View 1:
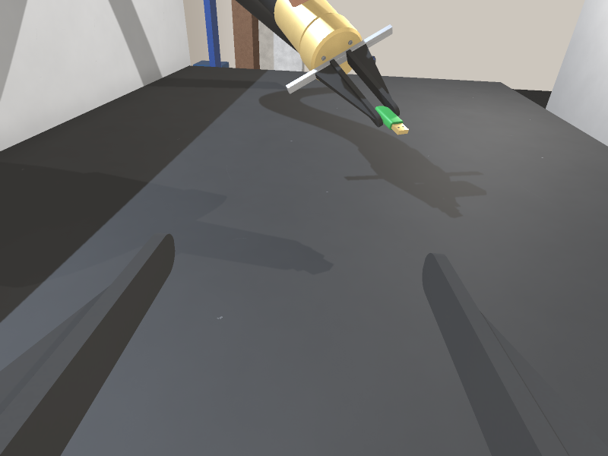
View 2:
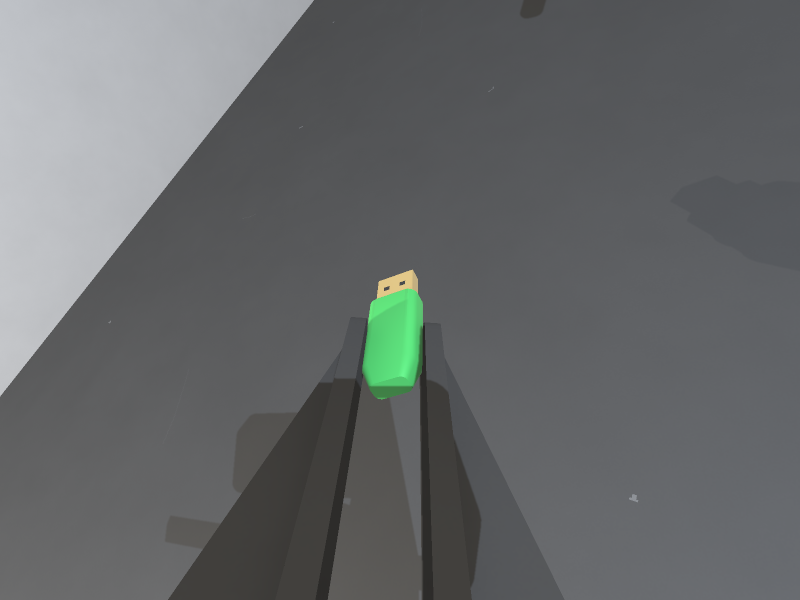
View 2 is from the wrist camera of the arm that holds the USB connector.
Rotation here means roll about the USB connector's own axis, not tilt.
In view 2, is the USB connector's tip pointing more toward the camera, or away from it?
Away

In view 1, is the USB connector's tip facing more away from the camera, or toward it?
Toward

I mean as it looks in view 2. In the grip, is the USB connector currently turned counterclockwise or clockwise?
Counterclockwise

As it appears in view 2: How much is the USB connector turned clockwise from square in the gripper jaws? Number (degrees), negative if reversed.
-28

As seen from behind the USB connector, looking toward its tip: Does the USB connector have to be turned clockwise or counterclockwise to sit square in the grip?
Clockwise
